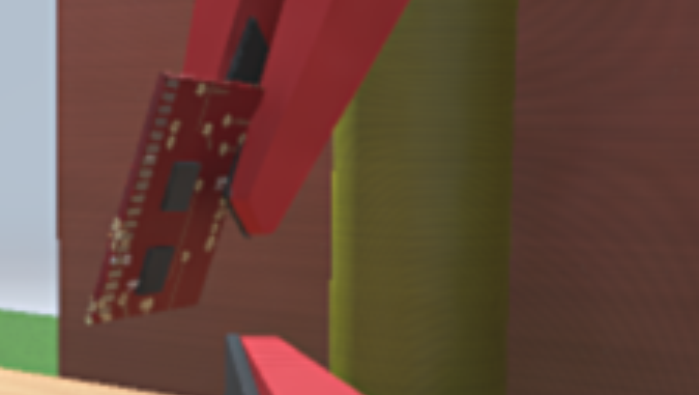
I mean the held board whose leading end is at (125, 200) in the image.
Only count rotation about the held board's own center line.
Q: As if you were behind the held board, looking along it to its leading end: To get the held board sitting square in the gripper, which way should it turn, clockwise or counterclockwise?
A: Clockwise
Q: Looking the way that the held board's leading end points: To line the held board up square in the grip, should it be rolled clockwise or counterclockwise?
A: Clockwise
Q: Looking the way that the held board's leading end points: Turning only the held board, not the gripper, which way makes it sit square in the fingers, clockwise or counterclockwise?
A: Clockwise
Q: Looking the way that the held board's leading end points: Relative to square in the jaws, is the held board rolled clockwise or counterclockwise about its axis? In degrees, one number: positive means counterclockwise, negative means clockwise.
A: 18
